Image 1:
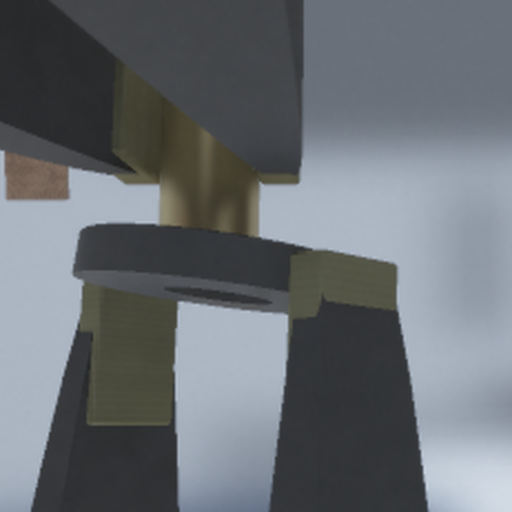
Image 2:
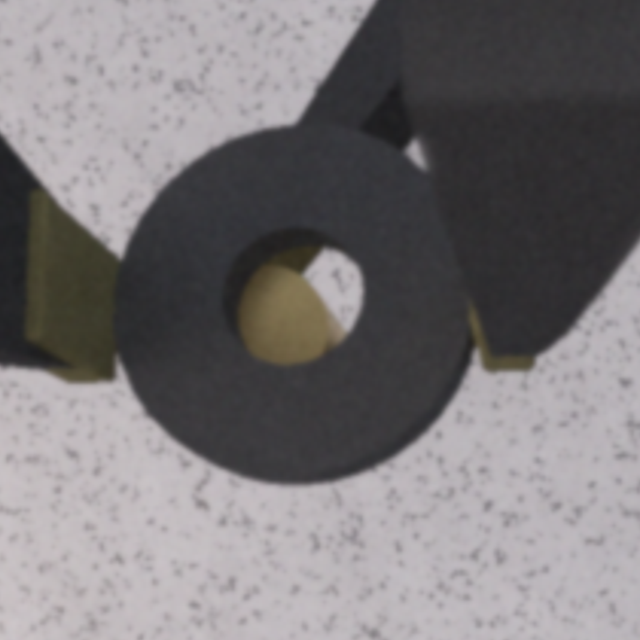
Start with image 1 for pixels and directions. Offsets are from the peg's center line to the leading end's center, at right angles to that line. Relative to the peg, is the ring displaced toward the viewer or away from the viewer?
Toward the viewer
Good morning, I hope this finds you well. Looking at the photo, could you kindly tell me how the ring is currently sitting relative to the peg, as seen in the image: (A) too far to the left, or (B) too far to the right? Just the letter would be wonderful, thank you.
B
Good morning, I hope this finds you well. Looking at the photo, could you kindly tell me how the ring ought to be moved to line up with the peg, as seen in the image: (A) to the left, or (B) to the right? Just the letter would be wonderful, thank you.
A
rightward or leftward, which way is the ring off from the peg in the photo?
rightward
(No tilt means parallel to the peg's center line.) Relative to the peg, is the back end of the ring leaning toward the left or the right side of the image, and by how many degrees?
Toward the left side, 7 degrees
